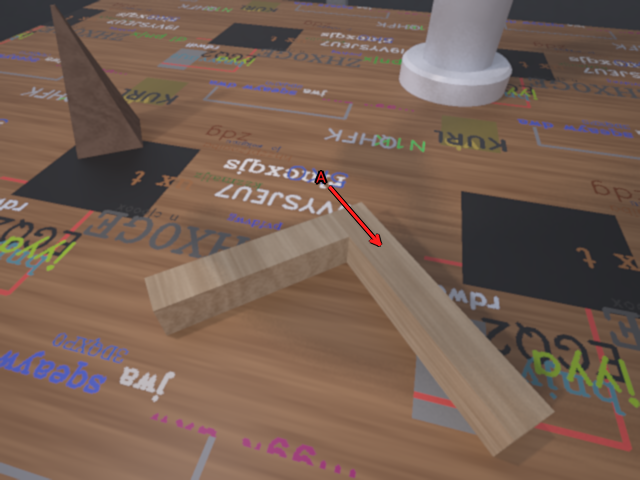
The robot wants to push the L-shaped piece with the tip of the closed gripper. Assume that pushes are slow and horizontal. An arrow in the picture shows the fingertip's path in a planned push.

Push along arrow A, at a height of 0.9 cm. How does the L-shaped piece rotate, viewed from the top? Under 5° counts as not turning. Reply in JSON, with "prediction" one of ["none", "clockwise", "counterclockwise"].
{"prediction": "clockwise"}
